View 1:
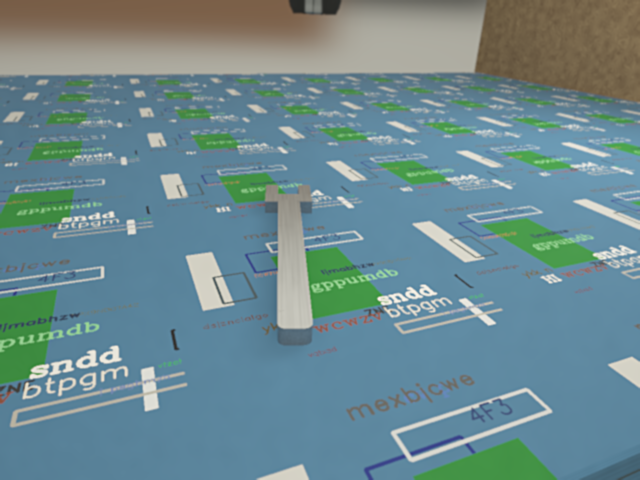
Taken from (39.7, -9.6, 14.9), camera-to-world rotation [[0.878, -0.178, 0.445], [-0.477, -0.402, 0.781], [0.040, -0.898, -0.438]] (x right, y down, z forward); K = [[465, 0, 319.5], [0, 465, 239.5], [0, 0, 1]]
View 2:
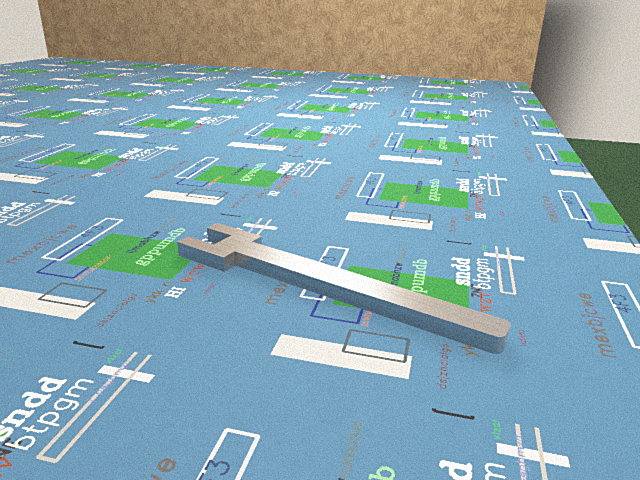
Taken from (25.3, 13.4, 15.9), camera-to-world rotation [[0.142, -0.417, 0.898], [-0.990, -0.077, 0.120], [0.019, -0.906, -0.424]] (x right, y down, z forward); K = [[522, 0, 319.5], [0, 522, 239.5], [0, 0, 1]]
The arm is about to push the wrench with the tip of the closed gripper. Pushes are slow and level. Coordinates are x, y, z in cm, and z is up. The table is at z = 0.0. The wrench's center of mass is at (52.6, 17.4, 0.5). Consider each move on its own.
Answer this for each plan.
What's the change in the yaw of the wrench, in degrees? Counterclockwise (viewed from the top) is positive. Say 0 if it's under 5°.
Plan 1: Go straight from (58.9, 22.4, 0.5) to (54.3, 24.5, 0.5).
17
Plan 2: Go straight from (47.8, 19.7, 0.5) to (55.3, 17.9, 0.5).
-17
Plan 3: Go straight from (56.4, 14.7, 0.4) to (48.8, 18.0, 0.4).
-28
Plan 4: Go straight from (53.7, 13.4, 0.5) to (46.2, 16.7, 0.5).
-38
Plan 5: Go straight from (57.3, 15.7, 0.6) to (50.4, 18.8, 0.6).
19
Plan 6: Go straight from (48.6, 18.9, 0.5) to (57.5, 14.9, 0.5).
29
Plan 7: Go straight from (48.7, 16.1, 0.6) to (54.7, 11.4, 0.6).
29
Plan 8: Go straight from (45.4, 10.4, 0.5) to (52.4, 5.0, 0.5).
19
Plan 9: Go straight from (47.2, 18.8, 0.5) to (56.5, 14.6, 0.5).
33
